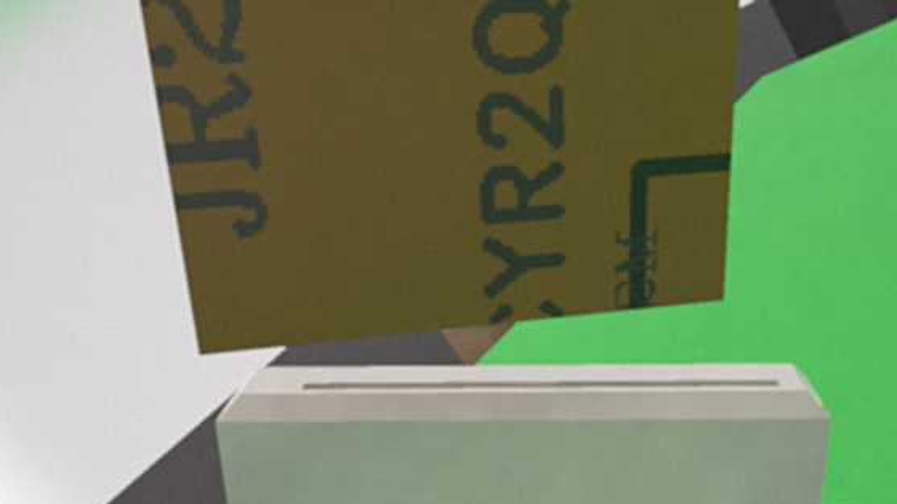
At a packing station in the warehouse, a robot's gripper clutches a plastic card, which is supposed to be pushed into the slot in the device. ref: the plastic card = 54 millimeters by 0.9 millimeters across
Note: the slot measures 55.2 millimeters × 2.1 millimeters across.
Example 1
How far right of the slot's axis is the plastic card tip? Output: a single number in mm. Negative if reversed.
-7

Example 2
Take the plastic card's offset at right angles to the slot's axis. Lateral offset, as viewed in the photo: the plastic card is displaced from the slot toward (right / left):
Left

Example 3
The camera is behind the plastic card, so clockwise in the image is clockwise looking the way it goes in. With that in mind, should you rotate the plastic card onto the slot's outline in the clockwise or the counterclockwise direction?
Rotate it in the clockwise direction.

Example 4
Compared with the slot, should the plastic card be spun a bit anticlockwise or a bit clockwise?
clockwise

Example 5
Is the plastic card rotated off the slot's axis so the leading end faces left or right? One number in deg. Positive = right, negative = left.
+0.9

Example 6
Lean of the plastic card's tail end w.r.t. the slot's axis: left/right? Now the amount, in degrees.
Left, 0.9 degrees

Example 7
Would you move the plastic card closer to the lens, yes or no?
No

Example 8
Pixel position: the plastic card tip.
(473, 326)

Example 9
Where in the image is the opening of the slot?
(540, 384)

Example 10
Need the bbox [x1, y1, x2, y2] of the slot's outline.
[304, 379, 779, 389]

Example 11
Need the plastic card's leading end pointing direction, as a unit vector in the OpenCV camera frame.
[0.03, 0.90, 0.43]

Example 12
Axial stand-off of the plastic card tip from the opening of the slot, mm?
11 mm

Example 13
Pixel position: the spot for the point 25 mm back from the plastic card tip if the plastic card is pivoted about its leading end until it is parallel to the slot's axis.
(464, 64)

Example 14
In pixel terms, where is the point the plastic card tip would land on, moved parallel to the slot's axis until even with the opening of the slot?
(477, 426)
